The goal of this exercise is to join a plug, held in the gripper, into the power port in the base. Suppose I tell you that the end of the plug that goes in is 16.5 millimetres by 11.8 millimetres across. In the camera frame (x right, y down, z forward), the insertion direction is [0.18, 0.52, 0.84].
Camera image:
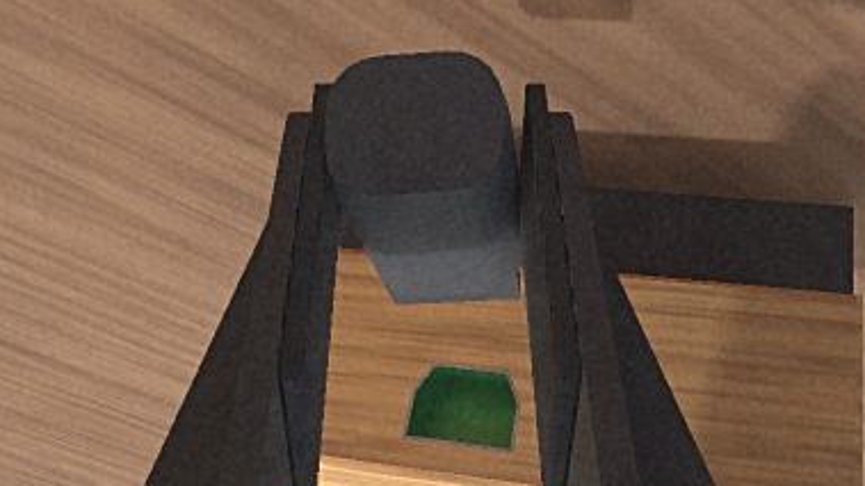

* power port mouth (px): (464, 405)
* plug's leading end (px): (456, 259)
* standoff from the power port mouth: 39.9 mm
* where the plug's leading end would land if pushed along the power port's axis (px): (495, 370)
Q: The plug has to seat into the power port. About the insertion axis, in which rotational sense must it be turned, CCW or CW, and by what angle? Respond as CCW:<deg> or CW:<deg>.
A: CW:10
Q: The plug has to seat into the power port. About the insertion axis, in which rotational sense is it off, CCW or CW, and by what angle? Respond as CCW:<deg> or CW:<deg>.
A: CCW:10
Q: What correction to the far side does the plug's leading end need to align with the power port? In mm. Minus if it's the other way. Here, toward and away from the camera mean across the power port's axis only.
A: -3.5
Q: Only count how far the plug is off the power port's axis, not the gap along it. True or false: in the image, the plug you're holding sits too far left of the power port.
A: False
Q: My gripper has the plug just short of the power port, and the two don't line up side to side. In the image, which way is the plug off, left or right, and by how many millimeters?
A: Right, 6.8 mm
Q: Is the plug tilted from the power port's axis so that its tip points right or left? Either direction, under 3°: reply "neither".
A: neither
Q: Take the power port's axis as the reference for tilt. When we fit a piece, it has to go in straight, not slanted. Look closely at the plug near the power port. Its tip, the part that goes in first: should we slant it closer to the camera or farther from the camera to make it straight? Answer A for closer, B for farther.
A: A
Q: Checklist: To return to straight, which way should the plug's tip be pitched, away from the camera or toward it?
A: The tip should be pitched 9° toward the camera.
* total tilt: 9°
